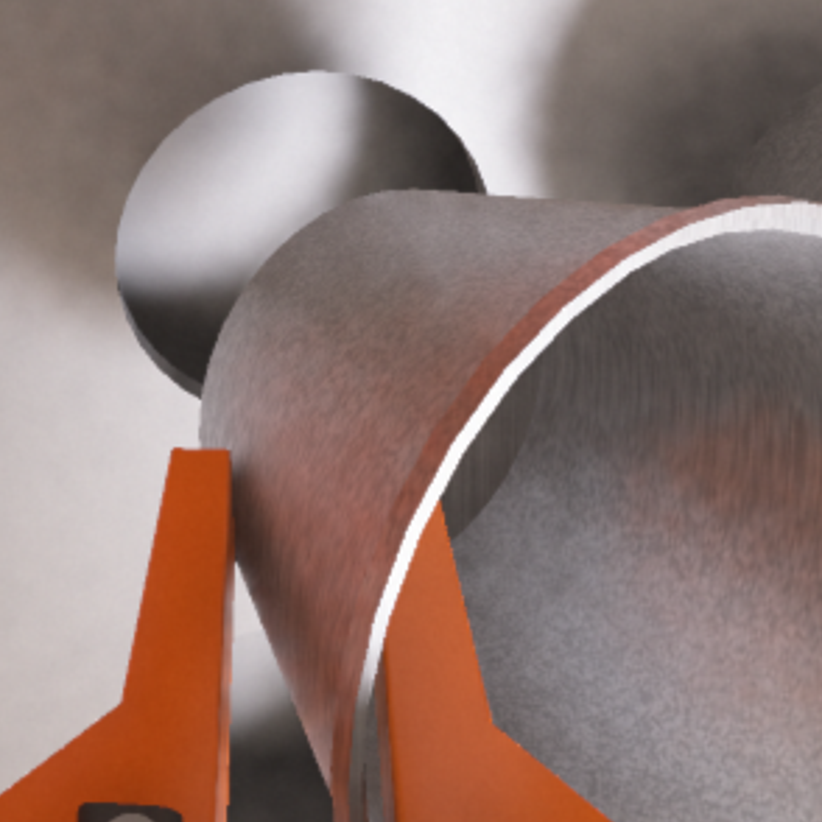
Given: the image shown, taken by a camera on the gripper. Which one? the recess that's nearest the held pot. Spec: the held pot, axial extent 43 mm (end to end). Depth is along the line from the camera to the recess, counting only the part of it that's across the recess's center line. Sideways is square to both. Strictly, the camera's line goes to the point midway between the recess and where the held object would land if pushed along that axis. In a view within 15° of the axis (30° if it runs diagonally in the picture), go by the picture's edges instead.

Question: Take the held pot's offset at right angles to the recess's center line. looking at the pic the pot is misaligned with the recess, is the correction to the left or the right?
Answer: to the left
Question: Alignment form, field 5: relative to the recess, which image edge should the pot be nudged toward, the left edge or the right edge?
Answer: Left edge
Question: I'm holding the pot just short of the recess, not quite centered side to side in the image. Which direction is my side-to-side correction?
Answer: Leftward.
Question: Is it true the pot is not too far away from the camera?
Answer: No
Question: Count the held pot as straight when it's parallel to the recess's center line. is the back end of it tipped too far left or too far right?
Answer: right
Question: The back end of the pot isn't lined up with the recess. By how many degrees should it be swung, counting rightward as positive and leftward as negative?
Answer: -20°
